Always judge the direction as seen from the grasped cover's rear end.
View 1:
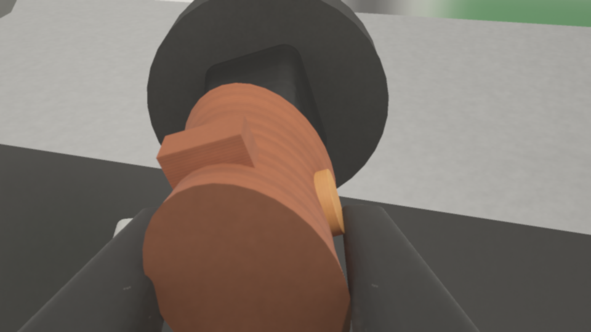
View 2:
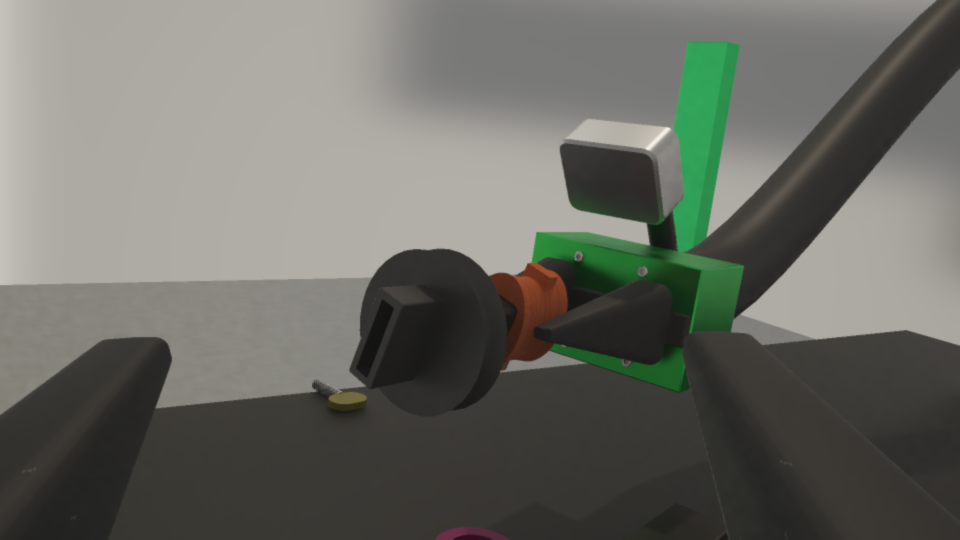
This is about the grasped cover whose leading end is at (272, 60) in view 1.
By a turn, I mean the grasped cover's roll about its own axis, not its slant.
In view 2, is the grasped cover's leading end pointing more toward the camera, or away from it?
Toward

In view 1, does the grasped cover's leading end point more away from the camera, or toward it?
Away

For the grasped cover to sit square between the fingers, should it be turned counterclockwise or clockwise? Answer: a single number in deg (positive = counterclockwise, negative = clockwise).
-17
